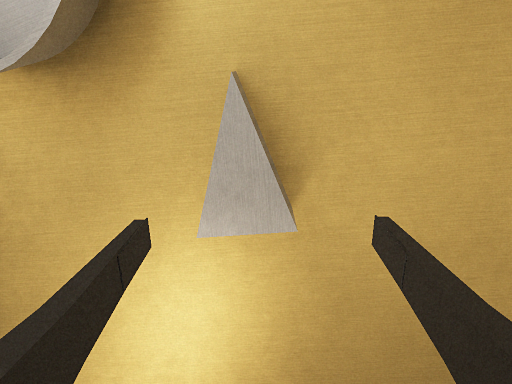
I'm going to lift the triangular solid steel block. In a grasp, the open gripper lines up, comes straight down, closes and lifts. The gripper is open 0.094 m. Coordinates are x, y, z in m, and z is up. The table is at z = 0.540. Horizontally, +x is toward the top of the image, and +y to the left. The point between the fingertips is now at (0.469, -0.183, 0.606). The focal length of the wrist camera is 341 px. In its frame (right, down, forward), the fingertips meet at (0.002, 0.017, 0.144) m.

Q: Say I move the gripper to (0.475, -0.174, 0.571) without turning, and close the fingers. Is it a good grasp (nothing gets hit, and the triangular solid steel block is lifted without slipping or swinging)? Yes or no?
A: Yes

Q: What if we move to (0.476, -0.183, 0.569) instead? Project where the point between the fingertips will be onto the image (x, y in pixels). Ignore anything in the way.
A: (260, 187)
